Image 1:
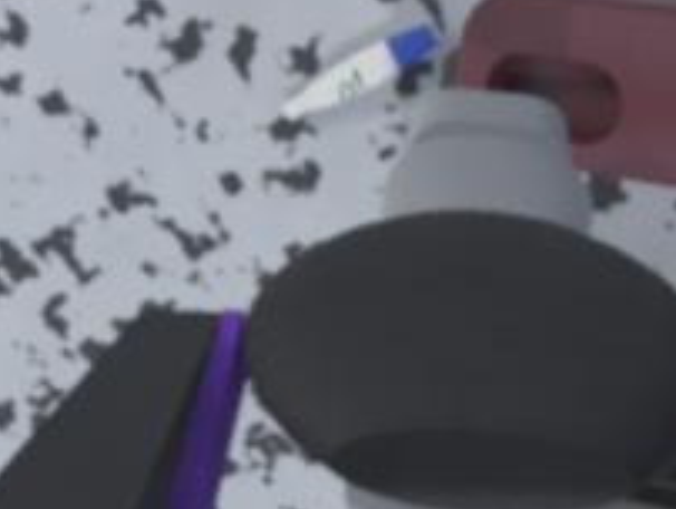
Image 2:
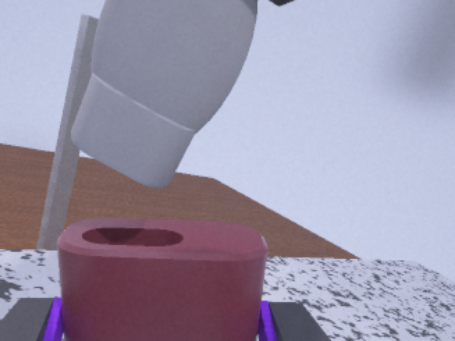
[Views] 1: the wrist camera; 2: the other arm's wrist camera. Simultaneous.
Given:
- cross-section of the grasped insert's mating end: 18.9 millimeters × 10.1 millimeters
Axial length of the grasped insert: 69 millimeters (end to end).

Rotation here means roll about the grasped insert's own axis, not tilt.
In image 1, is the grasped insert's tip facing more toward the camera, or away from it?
away
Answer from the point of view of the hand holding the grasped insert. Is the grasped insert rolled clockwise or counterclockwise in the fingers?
clockwise
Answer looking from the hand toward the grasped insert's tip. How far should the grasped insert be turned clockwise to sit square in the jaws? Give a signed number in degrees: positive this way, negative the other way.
-4.1
